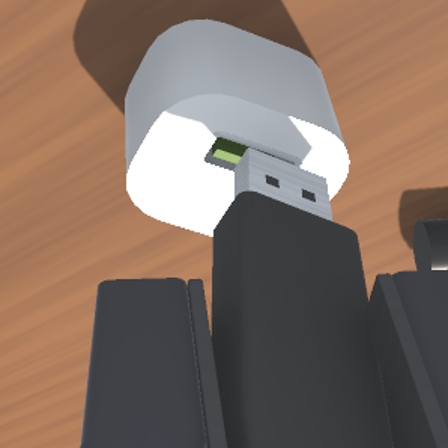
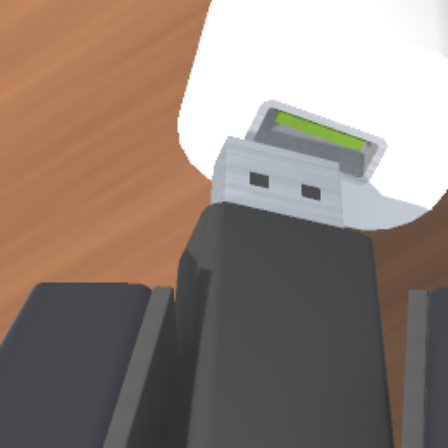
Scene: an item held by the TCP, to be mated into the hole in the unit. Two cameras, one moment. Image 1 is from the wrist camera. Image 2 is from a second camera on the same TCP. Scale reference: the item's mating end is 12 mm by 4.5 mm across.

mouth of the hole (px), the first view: (249, 161)
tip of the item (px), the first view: (279, 173)
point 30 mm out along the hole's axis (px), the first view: (280, 331)
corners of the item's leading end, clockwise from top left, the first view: (248, 145), (327, 177), (310, 200), (232, 169)
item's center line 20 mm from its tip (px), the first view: (287, 277)
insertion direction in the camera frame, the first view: [0.02, -0.68, 0.74]
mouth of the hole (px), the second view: (316, 143)
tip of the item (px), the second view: (276, 164)
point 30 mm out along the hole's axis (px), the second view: (290, 373)
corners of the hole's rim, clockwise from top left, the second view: (269, 106), (380, 144), (361, 178), (252, 141)
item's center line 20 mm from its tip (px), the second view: (277, 318)
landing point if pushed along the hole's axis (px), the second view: (279, 145)
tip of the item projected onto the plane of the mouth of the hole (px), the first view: (276, 159)
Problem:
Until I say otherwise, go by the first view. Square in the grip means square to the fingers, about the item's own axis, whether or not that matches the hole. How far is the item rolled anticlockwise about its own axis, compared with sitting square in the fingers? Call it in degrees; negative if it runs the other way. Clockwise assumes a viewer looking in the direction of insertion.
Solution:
-22.6
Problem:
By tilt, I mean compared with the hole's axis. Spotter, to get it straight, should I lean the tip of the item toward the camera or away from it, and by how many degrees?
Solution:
Toward the camera, 3.7°
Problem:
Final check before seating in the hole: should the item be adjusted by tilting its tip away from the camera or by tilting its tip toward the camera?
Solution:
It should be adjusted by tilting its tip 3.7° toward the camera.
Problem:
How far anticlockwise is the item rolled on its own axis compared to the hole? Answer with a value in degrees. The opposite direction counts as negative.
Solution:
+1.1
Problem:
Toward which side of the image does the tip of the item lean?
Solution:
Right
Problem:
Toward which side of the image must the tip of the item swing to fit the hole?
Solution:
Left
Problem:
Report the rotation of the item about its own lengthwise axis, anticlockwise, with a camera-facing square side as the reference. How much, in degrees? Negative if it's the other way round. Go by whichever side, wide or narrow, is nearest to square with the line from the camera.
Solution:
-32.3
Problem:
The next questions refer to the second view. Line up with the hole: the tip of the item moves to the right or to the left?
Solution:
right
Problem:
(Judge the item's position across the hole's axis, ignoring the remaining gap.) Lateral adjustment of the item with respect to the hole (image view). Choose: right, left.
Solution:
Right
